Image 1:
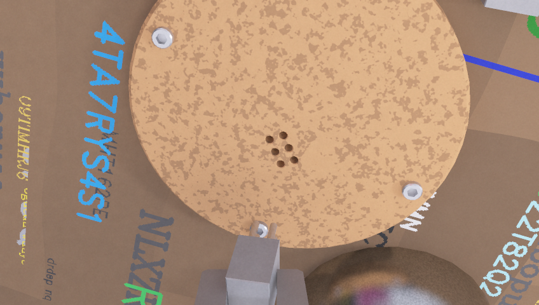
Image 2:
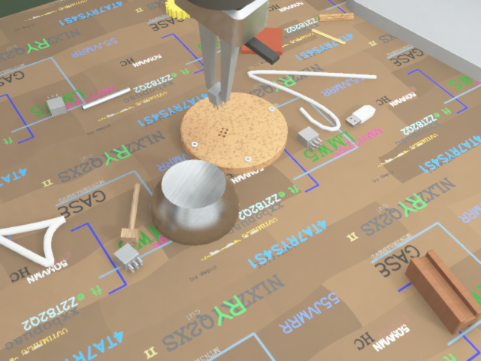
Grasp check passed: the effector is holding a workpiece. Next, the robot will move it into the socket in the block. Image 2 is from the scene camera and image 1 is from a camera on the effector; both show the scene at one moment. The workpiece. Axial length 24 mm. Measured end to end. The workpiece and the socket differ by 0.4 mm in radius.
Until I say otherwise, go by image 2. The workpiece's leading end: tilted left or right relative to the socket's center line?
Right
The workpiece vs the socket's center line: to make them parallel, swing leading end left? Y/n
Yes
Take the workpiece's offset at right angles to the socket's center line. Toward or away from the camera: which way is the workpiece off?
Toward the camera
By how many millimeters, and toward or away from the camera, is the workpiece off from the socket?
4.0 mm toward the camera.
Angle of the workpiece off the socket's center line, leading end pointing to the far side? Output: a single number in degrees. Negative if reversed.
4
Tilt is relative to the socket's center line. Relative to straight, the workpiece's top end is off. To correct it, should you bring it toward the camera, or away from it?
away
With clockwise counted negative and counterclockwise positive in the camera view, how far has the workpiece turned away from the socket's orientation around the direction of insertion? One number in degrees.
-23°
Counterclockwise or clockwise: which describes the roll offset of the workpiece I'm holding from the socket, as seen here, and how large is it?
Clockwise, 23°.
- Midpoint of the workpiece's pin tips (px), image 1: (265, 236)
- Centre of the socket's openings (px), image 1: (281, 150)
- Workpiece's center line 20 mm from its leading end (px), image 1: (251, 291)
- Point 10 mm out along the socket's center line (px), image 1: (278, 165)
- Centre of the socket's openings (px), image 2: (223, 132)
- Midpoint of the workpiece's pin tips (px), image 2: (219, 105)
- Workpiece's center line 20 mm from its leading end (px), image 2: (217, 90)
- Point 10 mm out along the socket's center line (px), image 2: (223, 125)
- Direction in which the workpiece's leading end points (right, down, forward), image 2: [0.09, 0.60, 0.79]
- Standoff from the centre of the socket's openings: 41.5 mm
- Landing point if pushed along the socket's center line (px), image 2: (219, 134)
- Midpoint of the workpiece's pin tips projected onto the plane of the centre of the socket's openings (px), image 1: (282, 163)
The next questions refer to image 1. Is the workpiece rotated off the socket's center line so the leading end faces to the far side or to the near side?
Near side
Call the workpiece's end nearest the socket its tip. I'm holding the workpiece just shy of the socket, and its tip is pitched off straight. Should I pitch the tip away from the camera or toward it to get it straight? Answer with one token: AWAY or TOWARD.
AWAY
